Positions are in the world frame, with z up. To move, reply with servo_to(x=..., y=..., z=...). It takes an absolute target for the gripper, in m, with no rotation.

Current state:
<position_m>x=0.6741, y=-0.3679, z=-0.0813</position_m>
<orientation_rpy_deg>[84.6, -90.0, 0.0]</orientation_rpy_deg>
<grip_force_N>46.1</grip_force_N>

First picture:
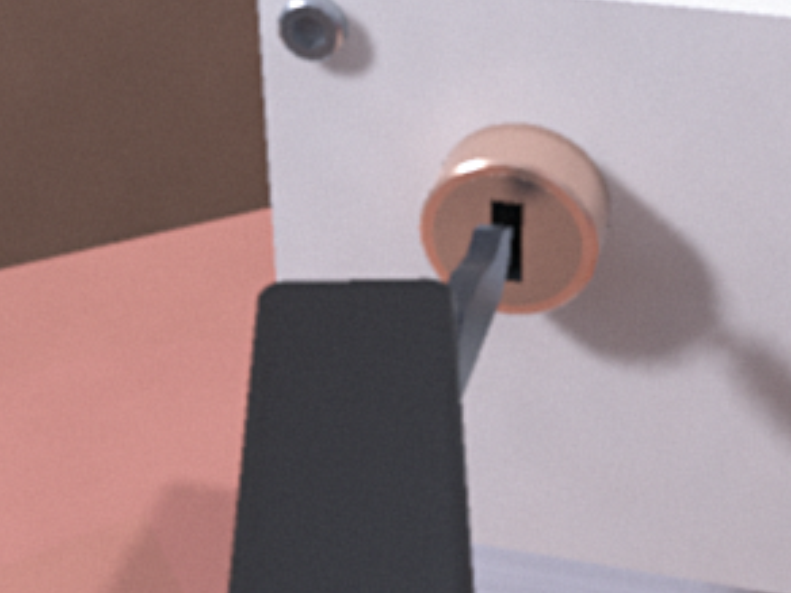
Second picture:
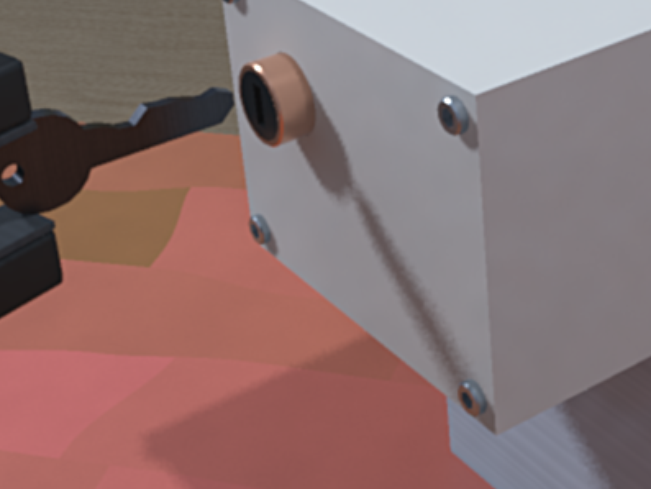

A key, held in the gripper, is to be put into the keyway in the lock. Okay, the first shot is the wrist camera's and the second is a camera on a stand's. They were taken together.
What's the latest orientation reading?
[84.6, -90.0, 0.0]
